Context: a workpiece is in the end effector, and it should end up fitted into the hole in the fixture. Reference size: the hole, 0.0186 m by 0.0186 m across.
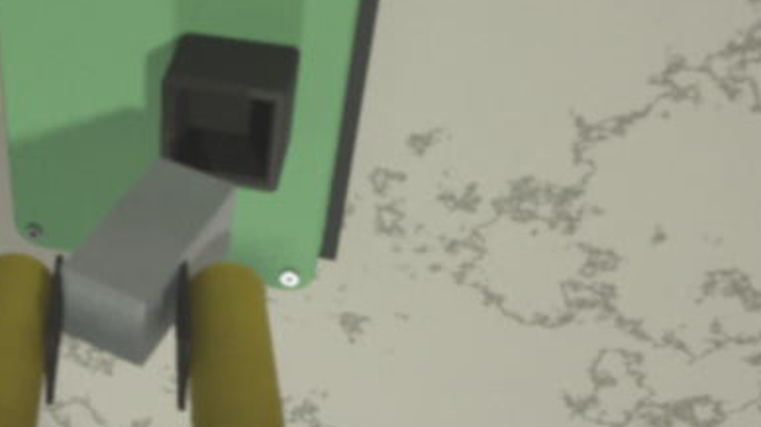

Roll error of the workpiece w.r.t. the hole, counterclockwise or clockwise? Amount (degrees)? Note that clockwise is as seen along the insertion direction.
2 degrees clockwise
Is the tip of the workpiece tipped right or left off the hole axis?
right
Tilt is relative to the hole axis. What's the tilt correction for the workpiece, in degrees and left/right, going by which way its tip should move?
14° left
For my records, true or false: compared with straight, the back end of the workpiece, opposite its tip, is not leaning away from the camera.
False
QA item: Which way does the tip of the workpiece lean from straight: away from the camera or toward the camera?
The tip leans 4° toward the camera.
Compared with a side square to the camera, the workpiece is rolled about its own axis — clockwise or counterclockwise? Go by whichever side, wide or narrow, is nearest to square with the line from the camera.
counterclockwise
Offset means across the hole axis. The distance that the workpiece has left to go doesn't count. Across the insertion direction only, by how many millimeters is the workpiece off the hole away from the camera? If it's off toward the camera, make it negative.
+5.7 mm
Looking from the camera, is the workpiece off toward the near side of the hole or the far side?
Far side
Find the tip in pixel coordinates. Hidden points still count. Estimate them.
(197, 200)
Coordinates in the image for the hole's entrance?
(220, 136)
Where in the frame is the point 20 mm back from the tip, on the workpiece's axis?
(145, 263)
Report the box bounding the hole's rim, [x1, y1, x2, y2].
[172, 90, 271, 181]
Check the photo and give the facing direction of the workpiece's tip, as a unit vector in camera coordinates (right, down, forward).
[0.51, -0.60, 0.62]
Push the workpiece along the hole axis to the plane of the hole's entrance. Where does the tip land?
(211, 158)
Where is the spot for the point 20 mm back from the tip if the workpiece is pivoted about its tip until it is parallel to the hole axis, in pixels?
(173, 269)
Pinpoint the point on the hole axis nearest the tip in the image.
(205, 179)
